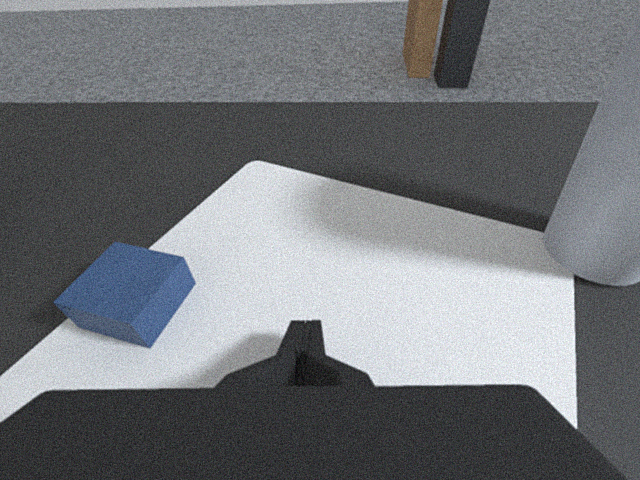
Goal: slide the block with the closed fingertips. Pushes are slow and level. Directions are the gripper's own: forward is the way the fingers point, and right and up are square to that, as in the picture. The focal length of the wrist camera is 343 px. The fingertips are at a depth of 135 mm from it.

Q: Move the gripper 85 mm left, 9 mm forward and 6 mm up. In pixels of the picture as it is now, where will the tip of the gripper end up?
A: [106, 316]

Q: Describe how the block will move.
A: It slides, and turns clockwise by about 40° (seen from above).

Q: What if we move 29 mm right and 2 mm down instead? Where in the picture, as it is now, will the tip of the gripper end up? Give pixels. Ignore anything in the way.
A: [380, 341]

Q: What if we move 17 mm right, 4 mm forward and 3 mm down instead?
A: [348, 338]
